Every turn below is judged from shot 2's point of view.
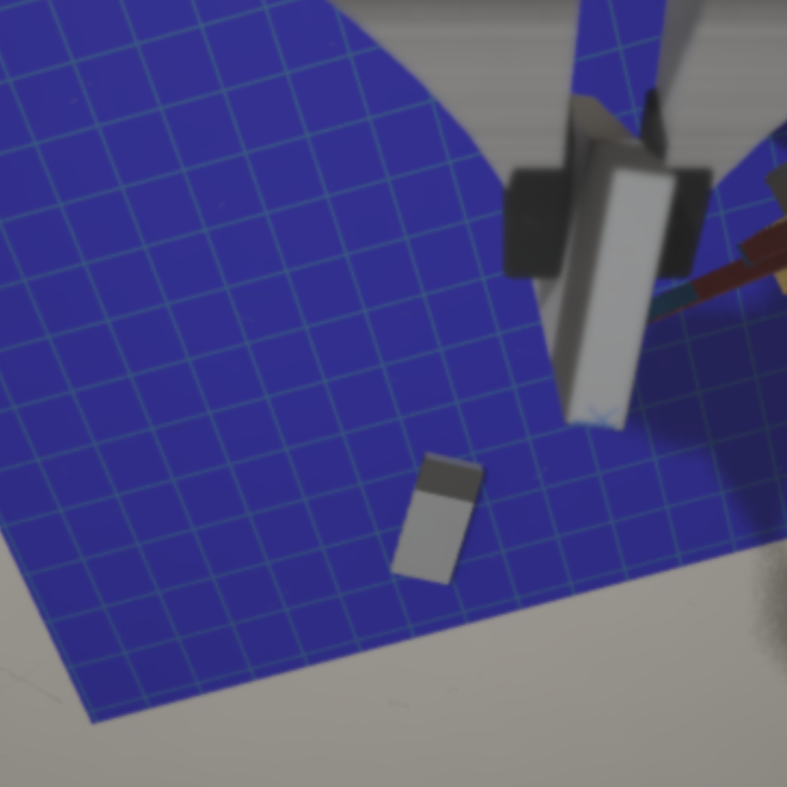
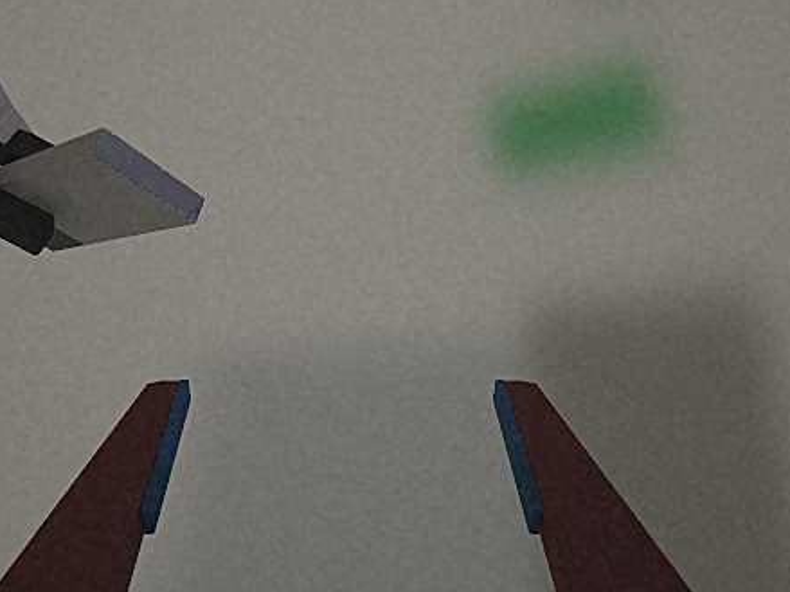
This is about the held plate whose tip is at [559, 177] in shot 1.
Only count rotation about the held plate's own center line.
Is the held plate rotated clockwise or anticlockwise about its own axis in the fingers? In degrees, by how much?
Anticlockwise, 9°
